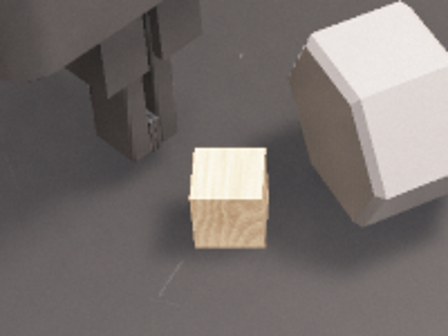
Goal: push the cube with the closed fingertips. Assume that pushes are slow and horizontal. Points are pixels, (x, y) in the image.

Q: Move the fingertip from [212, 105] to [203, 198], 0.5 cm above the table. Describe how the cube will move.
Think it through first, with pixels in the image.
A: In the image, it goes mostly down.
The center of mass is at [230, 197]. Projected to the push's height, it's at [231, 211].
The push's line passes left of the center of mass.
Pushing down, left of the center of mass, turns it counterclockwise.
Answer: It slides, and turns counterclockwise by about 45° (seen from above).
